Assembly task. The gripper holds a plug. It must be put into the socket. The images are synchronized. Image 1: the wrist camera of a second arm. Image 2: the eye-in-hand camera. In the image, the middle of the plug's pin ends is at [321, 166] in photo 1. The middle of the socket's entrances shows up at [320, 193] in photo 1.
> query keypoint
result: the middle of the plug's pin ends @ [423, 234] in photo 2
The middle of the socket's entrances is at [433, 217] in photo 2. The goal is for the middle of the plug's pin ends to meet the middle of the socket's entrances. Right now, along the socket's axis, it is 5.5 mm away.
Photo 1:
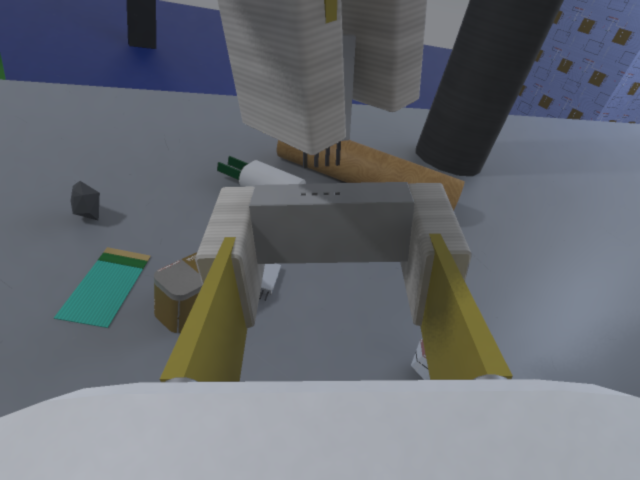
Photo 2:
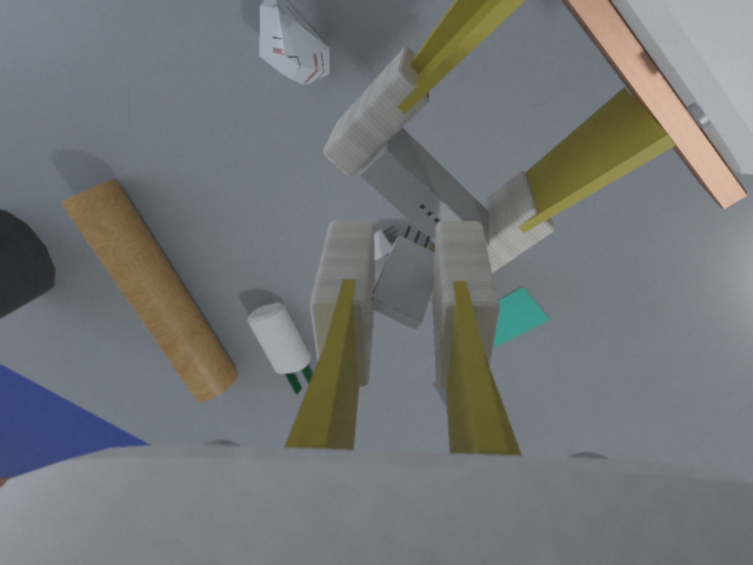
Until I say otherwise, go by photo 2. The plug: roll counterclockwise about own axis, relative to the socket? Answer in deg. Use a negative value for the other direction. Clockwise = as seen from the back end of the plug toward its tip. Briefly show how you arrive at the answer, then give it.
Across its tip, its midline runs from [407, 226] to [439, 242]
Matched to the socket, that would run from [411, 222] to [435, 246]
So it's rolled about 21° counterclockwise
Final answer: 21
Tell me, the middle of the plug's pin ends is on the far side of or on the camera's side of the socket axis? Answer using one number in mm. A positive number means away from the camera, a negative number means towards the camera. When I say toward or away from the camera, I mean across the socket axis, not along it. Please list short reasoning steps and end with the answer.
Photo 2: tip at [423, 234], socket at [433, 217]
Photo 1: tip at [321, 166], socket at [320, 193]
Let g be the gap along the axis, d the offset away from photo 2's camera, and s the offset to the right in photo 2
s ≈ -1.8 mm
In photo 2 it looks 4.2 mm out along the axis: 0.55 g + 0.84 d + 0.01 s = 4.2
In photo 1 it looks 5.9 mm out along the axis: 0.88 g + 0.37 d - 0.29 s = 5.9
Solving: g = 5.5 mm, d = 1.4 mm
Final answer: 1.4
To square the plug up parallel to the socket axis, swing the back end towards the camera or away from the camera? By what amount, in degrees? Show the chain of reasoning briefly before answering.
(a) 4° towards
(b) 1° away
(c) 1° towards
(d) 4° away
Tip at [423, 234]
20 mm back along its center line: [402, 293]
If it were straight, that would be at [415, 290]
The difference has a component of 5.4 px away from the camera
At about 3.58 px/mm, that's 5.4 / 3.58 = 1.5 mm
Its back end leans asin(1.5 / 20) = 4° that way, so its tip points towards the camera
Final answer: a
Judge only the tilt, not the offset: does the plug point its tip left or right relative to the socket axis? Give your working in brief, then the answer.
Tip at [423, 234]
20 mm back along its center line: [402, 293]
If it were straight, that would be at [415, 290]
The difference has a component of 13.1 px left
At about 4.84 px/mm, that's 13.1 / 4.84 = 2.7 mm
Its back end leans asin(2.7 / 20) = 8° that way, so its tip points right
Final answer: Right
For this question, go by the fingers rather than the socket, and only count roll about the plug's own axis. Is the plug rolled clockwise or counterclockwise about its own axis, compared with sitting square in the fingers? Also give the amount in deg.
Clockwise, 22°
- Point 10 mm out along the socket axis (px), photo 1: [318, 151]
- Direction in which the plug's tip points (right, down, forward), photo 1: [-0.03, 0.90, 0.44]
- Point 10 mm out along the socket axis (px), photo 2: [430, 241]
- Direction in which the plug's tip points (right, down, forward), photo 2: [0.29, -0.68, 0.68]
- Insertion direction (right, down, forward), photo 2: [0.15, -0.65, 0.75]
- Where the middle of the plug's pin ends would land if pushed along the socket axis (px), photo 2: [425, 221]
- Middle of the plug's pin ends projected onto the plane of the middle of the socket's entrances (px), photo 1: [322, 188]
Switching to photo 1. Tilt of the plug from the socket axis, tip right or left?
Left
